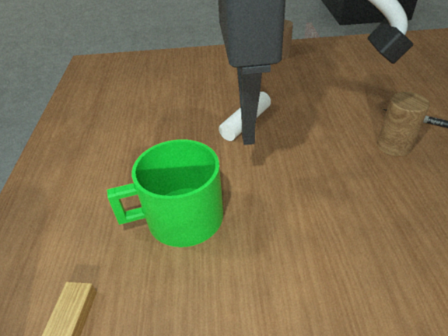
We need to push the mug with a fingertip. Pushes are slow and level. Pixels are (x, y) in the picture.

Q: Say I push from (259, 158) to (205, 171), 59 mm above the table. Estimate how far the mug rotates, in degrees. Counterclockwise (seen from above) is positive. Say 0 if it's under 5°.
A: 0

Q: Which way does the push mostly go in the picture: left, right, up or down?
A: left
